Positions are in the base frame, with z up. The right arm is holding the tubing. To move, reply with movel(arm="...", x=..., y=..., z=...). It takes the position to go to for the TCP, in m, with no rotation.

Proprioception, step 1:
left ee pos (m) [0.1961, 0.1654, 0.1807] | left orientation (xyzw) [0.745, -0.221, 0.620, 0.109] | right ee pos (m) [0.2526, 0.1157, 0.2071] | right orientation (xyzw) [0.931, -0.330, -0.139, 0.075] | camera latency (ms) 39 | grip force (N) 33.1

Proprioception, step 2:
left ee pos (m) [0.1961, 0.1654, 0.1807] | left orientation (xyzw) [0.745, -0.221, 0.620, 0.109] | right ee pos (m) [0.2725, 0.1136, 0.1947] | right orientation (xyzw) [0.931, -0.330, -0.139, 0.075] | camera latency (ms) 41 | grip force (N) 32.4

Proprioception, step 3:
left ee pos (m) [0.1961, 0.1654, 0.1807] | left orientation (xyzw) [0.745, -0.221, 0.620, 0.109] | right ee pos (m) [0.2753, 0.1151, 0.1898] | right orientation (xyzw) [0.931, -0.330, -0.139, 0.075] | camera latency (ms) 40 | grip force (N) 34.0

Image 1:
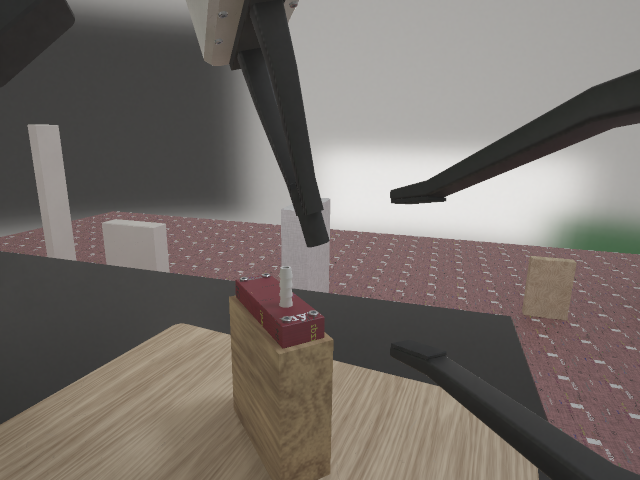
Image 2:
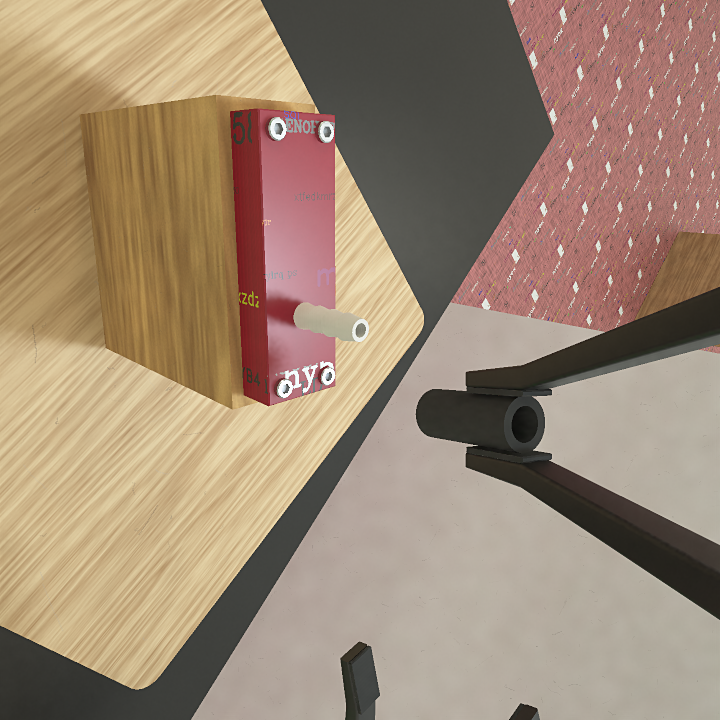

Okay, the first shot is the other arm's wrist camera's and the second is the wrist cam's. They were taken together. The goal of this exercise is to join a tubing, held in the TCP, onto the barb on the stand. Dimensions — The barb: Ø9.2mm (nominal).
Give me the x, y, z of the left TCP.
[0.1961, 0.1654, 0.1807]
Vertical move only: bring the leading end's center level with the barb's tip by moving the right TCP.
movel(arm="right", x=0.2753, y=0.1151, z=0.1687)
